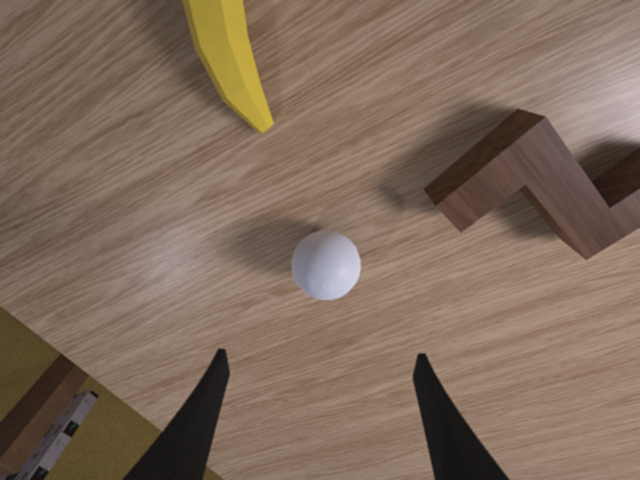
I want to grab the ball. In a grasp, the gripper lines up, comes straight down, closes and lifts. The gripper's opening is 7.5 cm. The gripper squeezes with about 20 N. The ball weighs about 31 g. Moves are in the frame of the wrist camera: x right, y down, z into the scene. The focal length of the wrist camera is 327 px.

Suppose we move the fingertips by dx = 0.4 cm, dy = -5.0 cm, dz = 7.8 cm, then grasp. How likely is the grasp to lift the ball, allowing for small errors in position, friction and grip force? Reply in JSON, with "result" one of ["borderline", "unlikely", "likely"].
{"result": "borderline"}

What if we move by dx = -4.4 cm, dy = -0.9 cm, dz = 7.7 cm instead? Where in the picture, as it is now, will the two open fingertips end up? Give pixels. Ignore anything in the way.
(192, 301) and (309, 304)

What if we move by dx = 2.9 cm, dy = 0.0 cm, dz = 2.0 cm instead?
(301, 344) and (464, 348)

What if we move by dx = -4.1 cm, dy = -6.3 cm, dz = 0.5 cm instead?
(133, 205) and (312, 208)
